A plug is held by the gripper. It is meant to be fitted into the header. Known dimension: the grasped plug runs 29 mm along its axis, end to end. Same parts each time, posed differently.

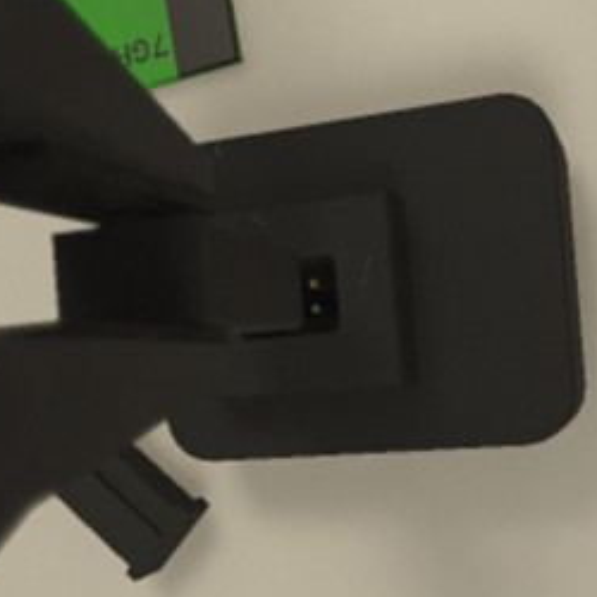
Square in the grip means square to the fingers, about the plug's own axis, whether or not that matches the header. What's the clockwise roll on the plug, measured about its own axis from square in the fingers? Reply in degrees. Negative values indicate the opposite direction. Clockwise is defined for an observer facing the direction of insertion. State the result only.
0
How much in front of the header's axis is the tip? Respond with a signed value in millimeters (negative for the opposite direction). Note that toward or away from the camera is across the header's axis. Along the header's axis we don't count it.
0.0
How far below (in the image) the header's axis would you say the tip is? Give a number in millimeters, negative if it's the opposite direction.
0.0
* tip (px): (248, 293)
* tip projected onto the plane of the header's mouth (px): (286, 298)
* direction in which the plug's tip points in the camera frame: [0.36, -0.02, 0.93]

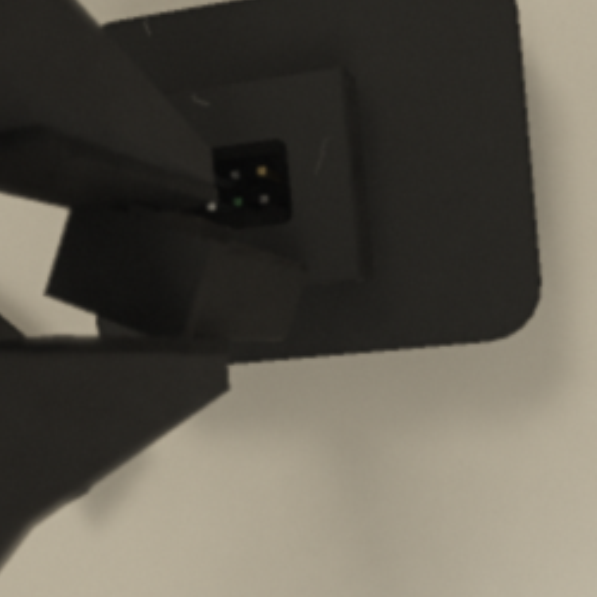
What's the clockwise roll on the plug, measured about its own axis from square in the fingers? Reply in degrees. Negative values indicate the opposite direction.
24
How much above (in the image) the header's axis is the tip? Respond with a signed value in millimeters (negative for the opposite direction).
-10.8
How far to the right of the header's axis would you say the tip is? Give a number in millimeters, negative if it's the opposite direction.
1.9
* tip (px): (248, 287)
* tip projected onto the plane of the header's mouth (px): (250, 287)
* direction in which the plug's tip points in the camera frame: [0.36, -0.02, 0.93]

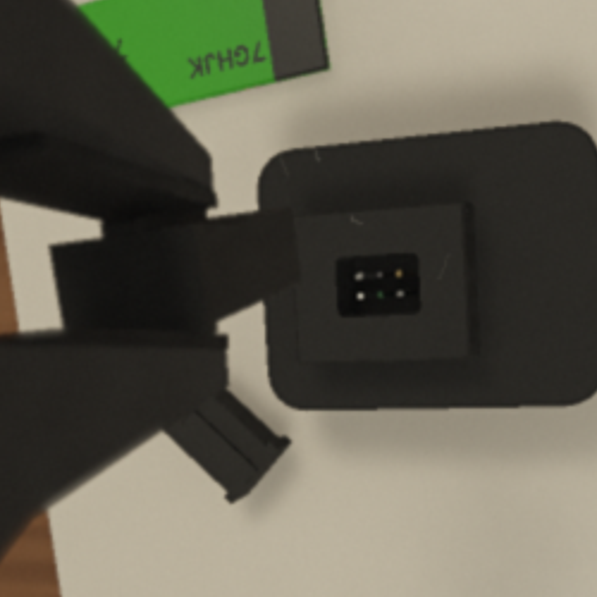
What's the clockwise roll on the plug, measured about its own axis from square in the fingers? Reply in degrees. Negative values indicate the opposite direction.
0
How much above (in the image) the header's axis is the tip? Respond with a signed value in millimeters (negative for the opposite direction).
4.7
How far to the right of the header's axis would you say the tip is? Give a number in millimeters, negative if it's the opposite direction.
-3.3
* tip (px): (244, 252)
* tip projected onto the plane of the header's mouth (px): (356, 253)
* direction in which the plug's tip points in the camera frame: [0.34, -0.20, 0.92]

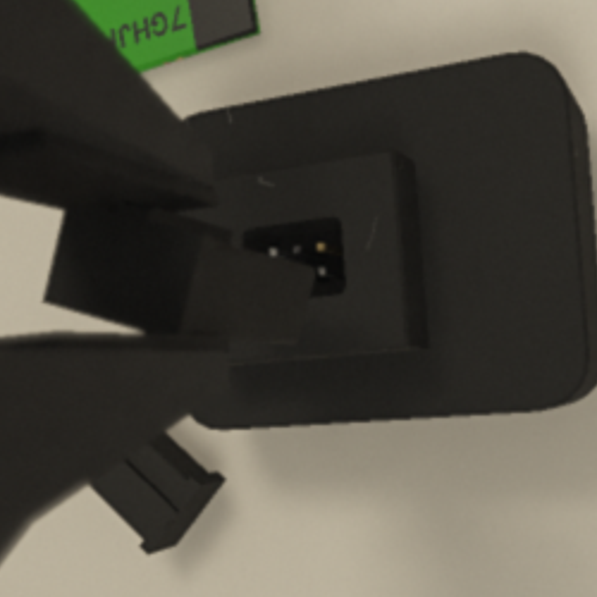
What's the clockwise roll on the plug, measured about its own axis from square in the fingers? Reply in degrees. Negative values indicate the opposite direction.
20
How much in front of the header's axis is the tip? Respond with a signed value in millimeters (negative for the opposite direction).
1.4
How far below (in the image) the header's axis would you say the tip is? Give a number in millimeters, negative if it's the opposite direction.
4.4
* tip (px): (257, 294)
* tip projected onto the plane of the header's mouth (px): (296, 300)
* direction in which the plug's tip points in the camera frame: [0.41, 0.01, 0.91]

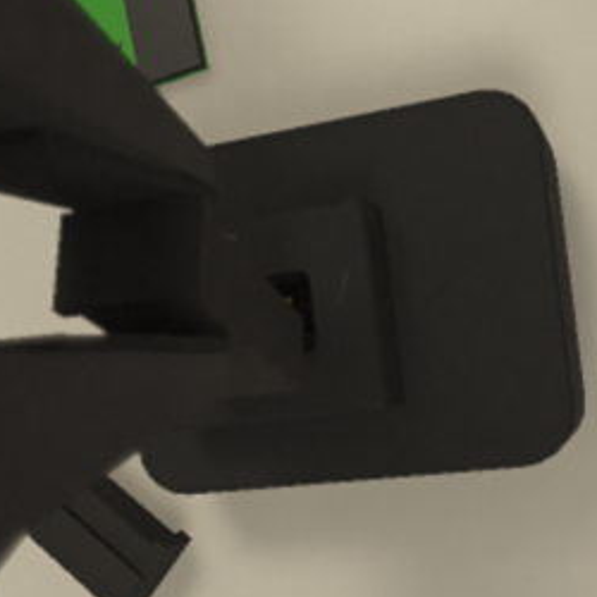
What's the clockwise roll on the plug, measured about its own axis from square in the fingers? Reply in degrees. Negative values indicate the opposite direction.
0
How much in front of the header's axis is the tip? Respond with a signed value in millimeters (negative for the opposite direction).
0.6
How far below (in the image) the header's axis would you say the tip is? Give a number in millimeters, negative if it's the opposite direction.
4.4
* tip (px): (250, 357)
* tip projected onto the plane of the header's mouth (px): (262, 357)
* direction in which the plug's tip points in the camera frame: [0.36, 0.29, 0.88]

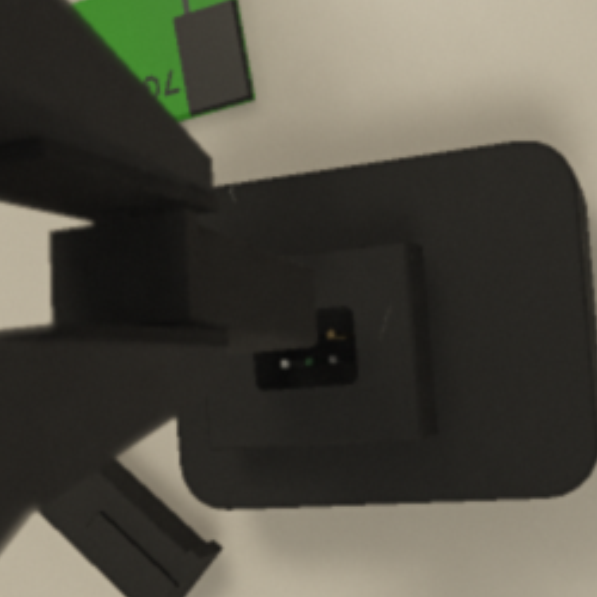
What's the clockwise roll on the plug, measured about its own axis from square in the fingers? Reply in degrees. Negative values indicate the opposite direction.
0
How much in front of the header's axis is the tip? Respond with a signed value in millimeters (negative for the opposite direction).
-0.9
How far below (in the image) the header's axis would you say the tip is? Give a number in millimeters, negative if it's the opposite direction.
-4.0
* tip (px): (264, 311)
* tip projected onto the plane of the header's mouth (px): (298, 314)
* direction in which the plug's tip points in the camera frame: [0.44, 0.06, 0.89]

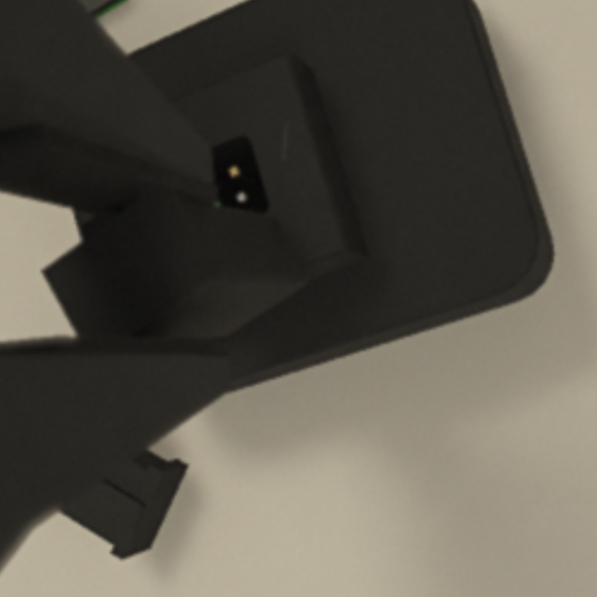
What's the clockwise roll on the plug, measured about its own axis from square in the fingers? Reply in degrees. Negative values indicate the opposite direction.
-26
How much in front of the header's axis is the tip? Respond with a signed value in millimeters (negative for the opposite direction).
7.2
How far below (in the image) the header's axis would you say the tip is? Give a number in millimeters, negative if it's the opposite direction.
7.7
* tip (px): (248, 276)
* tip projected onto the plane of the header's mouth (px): (249, 276)
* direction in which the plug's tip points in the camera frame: [0.36, -0.07, 0.93]

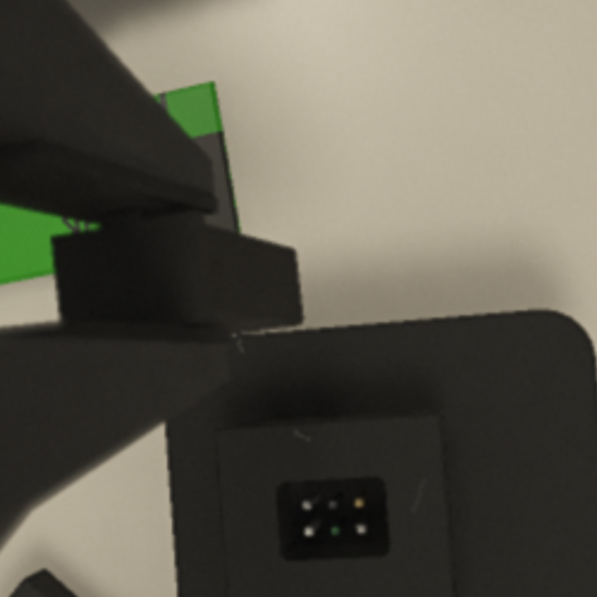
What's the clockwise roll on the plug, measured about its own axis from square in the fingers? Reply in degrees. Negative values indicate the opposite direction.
-2
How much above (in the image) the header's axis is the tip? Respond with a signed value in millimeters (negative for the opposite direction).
25.2
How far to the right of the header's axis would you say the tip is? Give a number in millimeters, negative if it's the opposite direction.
-8.2
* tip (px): (248, 293)
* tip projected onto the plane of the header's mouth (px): (261, 298)
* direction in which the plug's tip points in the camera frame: [0.36, -0.02, 0.93]
